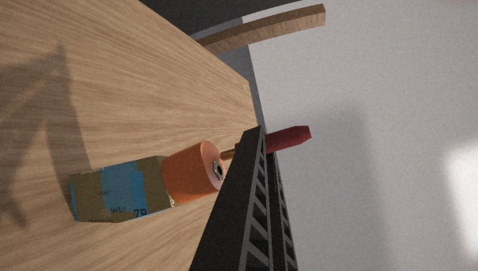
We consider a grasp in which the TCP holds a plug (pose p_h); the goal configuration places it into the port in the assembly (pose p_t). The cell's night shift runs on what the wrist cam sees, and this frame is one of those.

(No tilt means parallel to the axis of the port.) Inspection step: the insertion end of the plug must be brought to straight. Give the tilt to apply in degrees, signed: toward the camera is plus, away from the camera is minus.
3°

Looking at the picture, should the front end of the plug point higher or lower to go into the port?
lower

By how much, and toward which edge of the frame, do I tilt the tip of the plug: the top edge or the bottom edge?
6° toward the bottom edge

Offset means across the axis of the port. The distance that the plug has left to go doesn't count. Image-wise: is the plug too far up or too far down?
Too far up

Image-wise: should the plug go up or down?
Down

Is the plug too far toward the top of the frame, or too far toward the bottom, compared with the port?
Too far toward the top

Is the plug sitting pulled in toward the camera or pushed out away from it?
Pushed out away from the camera, 9.1 mm.

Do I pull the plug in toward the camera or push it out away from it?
Pull it in toward the camera, 9.1 mm.

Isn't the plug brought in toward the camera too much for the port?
No
